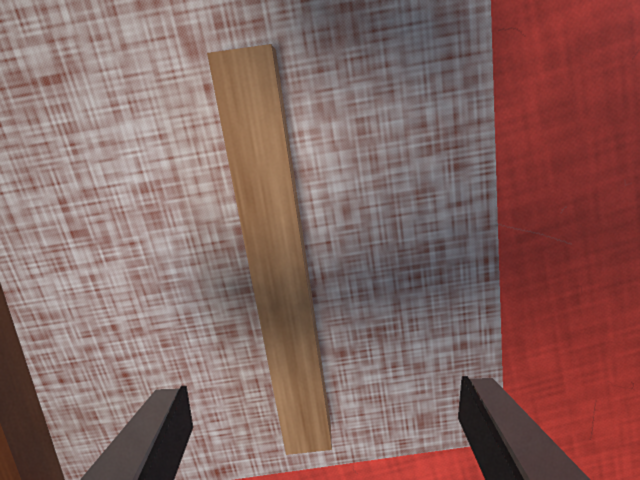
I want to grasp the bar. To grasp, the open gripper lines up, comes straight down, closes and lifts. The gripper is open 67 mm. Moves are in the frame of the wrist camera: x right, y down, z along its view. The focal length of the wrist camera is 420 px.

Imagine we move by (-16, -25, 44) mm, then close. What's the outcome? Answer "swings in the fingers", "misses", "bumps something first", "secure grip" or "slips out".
misses

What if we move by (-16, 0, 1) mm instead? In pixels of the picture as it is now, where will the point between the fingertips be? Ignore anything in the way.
(260, 400)

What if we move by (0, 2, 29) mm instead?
(323, 373)

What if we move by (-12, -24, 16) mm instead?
(281, 298)

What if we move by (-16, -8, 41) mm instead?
(277, 332)

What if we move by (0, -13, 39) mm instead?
(323, 318)
